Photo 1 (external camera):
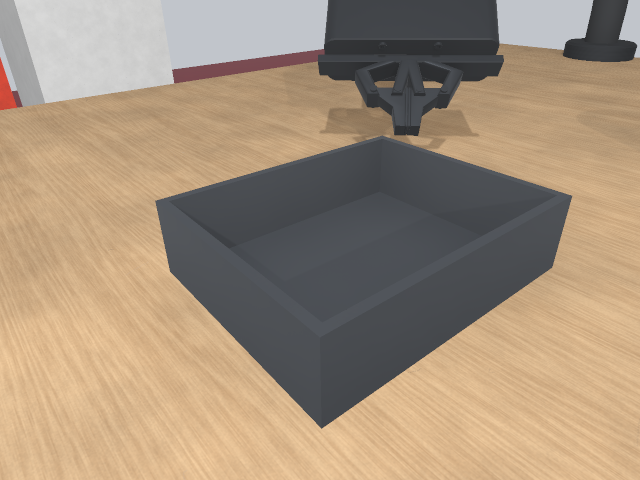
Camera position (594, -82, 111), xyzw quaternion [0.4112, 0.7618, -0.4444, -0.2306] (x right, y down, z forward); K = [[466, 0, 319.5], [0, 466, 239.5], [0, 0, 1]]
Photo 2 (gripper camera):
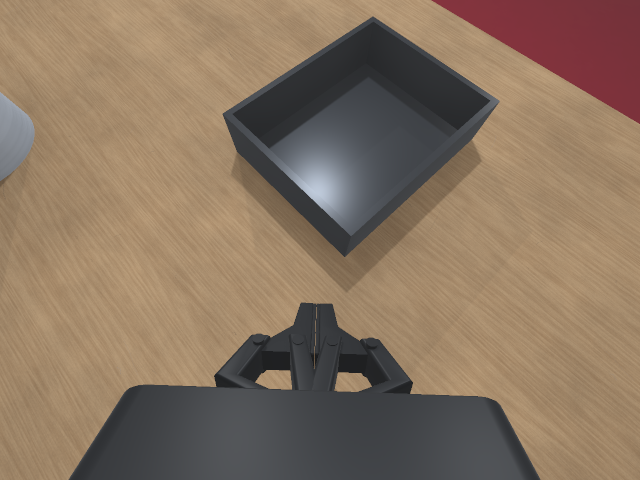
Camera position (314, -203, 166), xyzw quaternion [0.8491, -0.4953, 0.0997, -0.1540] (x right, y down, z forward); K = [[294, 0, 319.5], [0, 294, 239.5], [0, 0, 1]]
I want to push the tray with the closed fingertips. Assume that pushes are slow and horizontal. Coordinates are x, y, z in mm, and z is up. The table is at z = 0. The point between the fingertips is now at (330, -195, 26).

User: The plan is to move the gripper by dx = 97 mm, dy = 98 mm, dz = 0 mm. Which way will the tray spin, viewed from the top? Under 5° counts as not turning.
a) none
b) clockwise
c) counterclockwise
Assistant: b

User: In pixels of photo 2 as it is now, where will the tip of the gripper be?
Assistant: (256, 96)

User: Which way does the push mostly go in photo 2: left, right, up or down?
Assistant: up

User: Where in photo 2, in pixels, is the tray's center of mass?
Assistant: (358, 133)

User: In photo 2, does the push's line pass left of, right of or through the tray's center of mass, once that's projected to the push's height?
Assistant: Left of it

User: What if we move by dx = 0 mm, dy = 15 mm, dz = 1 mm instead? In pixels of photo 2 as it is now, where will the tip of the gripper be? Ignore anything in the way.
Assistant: (288, 295)

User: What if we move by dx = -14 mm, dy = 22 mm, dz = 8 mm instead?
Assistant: (258, 312)

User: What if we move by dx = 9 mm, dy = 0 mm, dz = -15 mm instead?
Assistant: (324, 299)

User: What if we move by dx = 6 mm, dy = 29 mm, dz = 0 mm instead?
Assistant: (271, 271)
